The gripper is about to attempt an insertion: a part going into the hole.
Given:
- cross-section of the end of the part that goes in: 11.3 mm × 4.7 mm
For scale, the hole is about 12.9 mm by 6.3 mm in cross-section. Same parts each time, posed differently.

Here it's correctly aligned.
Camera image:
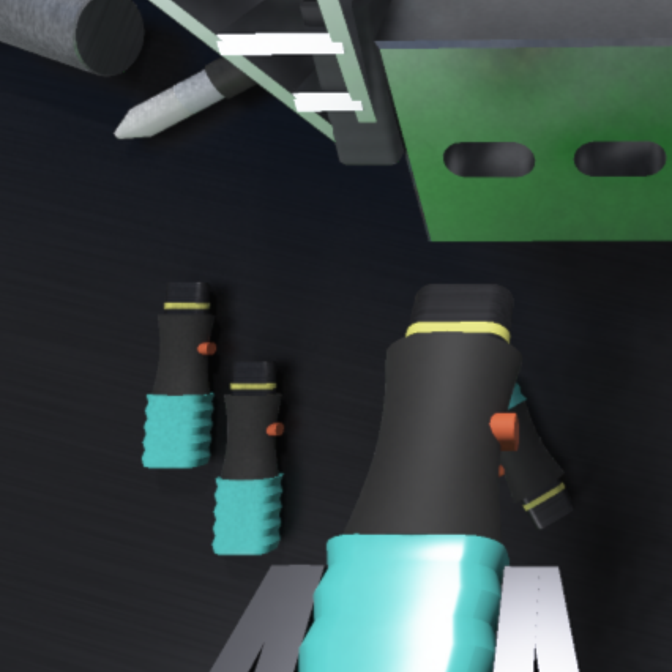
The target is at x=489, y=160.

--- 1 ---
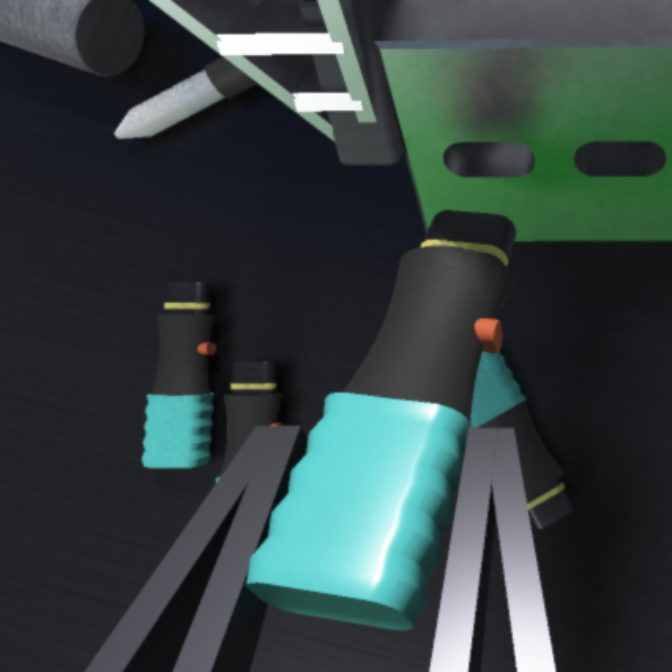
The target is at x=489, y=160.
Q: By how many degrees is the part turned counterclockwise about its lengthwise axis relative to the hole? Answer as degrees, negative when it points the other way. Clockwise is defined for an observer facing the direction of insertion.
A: 1
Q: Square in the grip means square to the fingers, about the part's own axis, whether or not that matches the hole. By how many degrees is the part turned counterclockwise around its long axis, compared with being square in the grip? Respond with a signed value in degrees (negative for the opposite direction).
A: 1
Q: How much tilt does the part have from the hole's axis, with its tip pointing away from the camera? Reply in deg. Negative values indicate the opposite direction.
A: -2
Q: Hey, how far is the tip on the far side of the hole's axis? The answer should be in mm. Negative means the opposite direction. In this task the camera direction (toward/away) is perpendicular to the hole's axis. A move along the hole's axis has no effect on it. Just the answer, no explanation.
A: 2.2
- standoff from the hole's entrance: 10.8 mm

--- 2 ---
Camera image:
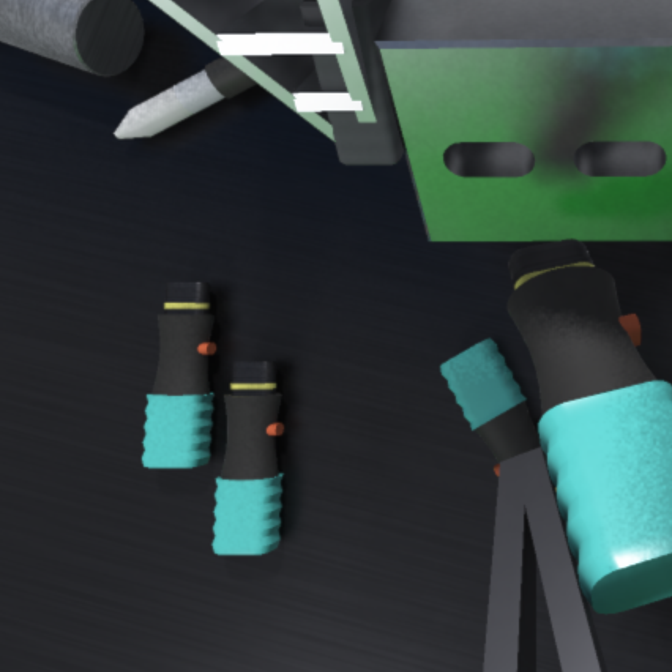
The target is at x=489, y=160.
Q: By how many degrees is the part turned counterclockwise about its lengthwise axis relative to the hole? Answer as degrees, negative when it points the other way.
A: 0
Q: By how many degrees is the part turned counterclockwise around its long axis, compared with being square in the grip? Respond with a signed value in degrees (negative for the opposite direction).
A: -9
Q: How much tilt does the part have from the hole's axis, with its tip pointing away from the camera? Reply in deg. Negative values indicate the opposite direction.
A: 11
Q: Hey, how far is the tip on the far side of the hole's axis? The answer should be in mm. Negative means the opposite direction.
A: 7.8
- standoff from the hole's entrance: 9.6 mm
